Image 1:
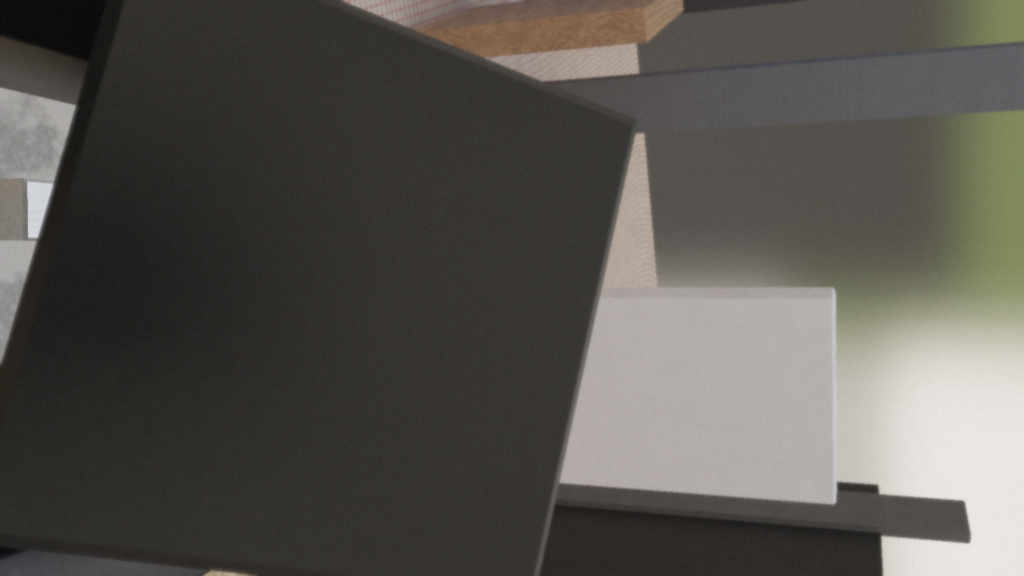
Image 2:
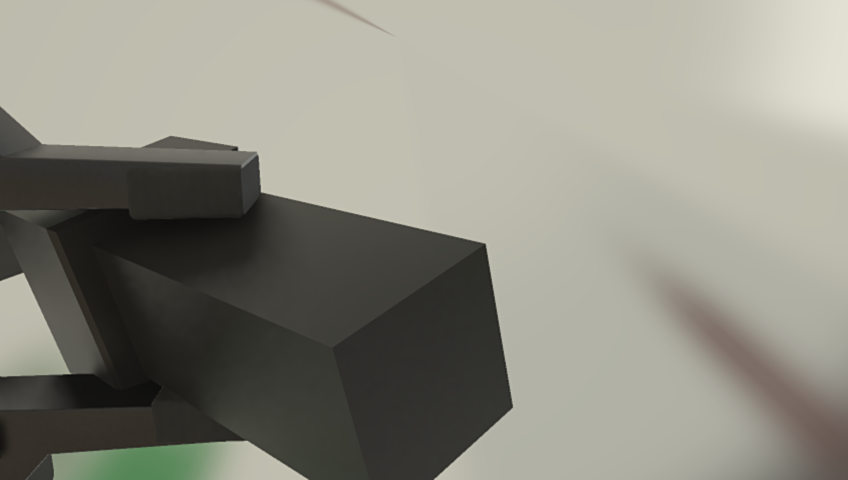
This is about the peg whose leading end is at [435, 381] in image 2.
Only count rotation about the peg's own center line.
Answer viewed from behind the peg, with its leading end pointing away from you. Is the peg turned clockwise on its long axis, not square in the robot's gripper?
yes
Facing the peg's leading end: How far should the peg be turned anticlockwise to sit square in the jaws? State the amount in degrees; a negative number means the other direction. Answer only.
-14
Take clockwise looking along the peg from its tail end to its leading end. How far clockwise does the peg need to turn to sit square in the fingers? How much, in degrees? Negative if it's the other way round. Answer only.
-14
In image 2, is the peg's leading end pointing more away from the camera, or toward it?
toward
